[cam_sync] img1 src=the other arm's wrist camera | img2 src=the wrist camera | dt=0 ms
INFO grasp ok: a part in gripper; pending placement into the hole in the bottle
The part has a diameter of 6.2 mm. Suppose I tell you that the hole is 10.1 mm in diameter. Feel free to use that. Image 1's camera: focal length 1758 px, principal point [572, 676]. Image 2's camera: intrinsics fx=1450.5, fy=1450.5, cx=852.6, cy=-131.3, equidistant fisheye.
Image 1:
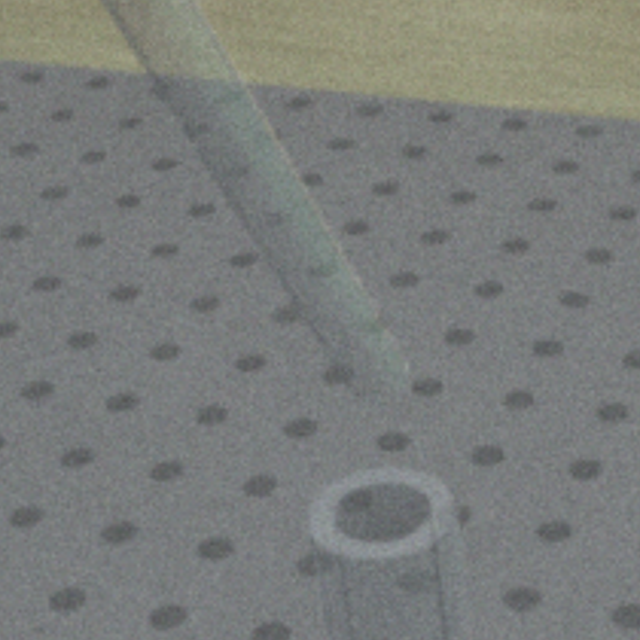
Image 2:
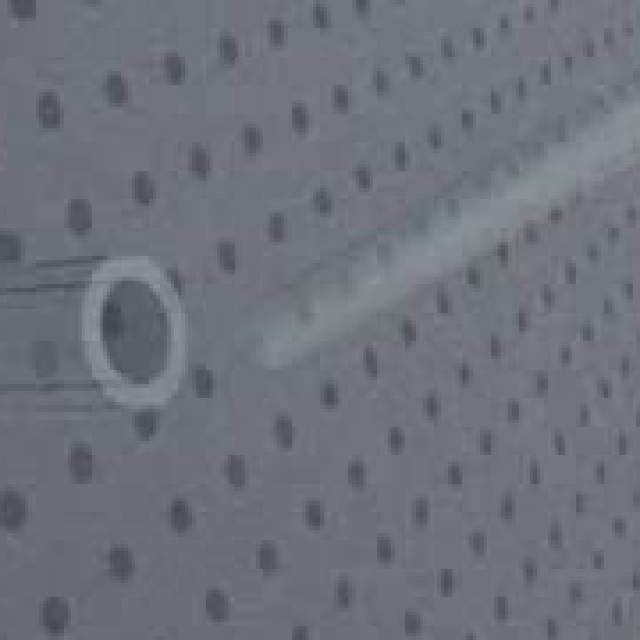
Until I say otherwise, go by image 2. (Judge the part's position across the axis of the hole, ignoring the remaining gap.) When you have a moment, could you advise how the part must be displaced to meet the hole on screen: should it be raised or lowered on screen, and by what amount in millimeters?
Raised, 1.4 mm
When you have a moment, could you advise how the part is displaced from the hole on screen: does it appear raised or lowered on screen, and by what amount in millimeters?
Lowered, 1.4 mm
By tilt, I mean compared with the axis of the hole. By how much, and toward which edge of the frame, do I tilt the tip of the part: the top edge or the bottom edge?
21.1° toward the top edge
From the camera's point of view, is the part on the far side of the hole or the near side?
The near side
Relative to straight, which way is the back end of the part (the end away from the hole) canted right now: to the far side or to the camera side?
Far side
